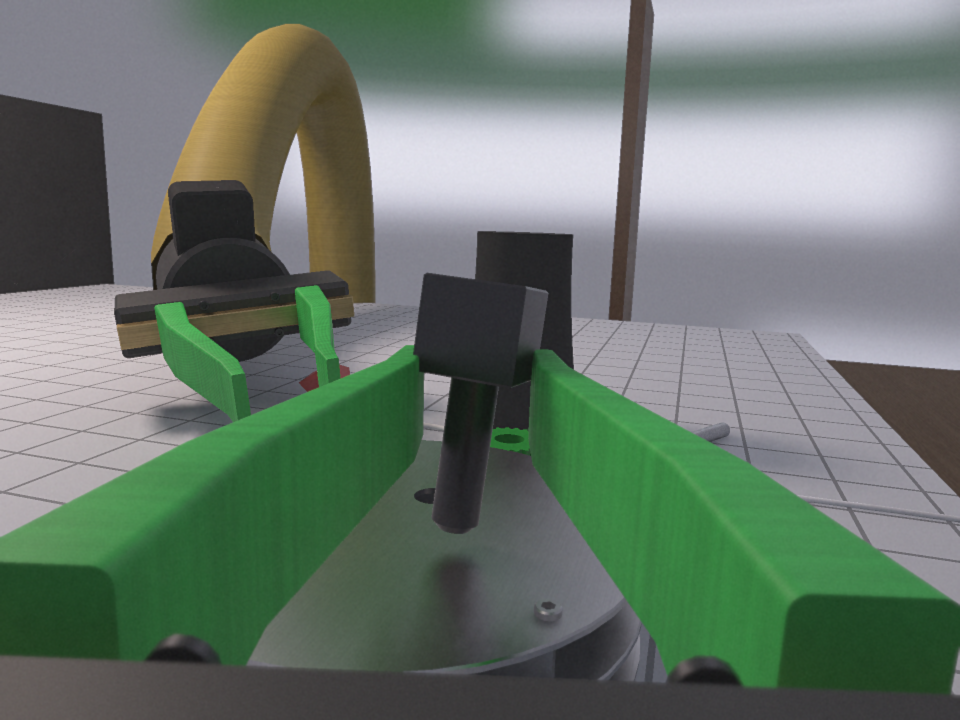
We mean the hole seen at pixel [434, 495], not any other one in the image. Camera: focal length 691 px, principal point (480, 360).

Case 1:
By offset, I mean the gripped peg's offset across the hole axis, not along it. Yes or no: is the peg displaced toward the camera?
Yes

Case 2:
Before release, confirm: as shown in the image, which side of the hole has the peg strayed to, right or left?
Right

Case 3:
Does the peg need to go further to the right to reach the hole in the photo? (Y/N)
N

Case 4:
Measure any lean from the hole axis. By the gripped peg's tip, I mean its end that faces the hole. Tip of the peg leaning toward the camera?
Yes

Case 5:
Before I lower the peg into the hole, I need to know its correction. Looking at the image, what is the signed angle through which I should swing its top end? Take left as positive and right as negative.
7°
